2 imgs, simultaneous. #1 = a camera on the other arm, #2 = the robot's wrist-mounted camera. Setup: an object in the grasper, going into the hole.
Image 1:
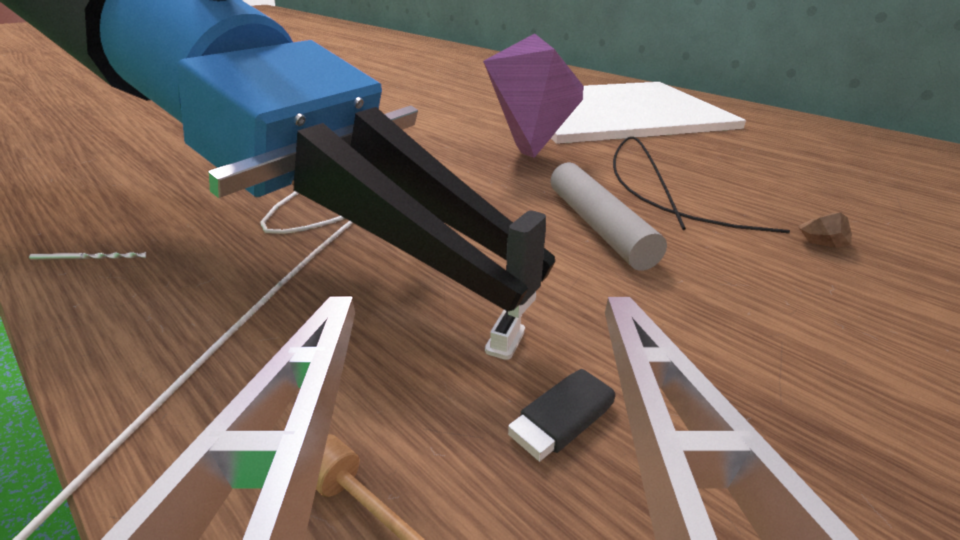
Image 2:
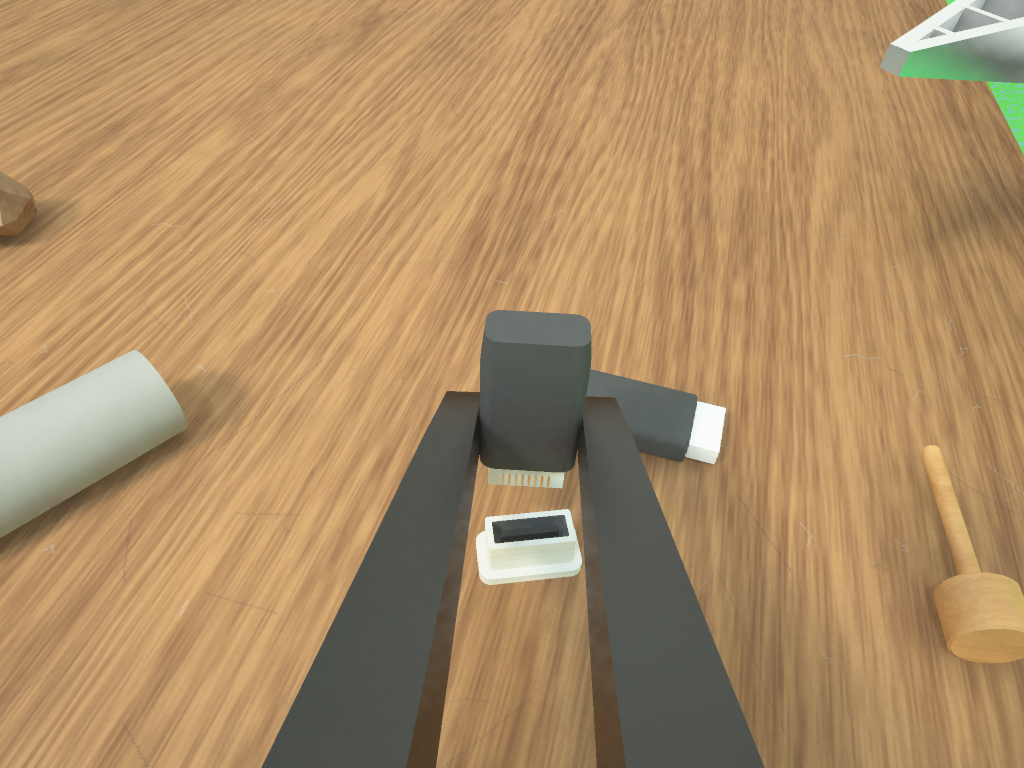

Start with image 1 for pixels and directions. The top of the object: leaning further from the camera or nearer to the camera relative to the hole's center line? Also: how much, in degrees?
nearer, 1°

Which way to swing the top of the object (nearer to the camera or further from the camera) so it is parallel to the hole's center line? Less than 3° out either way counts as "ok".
ok

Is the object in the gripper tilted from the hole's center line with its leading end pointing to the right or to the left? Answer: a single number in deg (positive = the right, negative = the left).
0

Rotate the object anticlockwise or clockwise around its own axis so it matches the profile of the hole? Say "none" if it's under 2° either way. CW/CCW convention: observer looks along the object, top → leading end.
anticlockwise

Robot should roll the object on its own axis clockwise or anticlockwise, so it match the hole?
anticlockwise

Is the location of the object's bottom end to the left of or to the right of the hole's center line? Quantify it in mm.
right, 6.1 mm

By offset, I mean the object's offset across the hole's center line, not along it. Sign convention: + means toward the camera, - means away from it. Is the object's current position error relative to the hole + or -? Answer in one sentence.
The error is +.

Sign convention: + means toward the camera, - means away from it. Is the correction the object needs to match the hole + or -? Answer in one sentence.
The correction is -.

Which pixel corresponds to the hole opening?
(506, 322)

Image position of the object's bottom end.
(522, 307)

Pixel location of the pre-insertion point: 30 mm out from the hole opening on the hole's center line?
(509, 262)

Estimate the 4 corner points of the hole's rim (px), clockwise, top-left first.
(506, 310), (518, 313), (506, 334), (494, 331)

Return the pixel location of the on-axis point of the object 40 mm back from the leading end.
(527, 221)

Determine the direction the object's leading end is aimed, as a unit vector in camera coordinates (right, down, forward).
[-0.01, 0.83, 0.56]

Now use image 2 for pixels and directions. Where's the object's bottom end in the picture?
(525, 477)

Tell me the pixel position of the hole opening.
(530, 528)

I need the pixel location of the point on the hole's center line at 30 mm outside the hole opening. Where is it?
(538, 435)

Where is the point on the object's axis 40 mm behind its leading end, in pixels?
(538, 329)

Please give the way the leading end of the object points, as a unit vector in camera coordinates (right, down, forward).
[-0.04, 0.70, 0.71]

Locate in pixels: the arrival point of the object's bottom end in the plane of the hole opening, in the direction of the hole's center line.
(523, 504)

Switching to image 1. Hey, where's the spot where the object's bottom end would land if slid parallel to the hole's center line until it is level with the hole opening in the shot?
(520, 325)

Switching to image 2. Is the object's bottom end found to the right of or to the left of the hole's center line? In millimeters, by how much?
left, 1.8 mm

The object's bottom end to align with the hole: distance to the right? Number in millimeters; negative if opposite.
1.8
